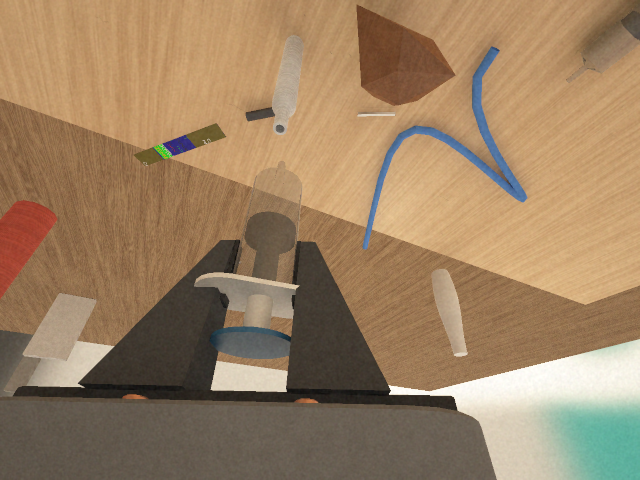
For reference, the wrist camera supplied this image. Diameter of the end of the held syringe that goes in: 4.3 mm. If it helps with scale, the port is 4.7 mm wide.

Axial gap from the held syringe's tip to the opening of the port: 25.9 mm
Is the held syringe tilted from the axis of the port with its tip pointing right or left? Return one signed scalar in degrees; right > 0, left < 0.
0
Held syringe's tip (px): (282, 163)
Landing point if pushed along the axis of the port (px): (286, 131)
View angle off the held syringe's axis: 39°
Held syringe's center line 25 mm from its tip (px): (275, 202)
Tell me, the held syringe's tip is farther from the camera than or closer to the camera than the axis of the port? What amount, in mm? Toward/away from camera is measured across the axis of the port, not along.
0.7 mm farther
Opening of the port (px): (279, 128)
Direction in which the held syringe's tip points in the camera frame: [0.03, -0.80, 0.60]
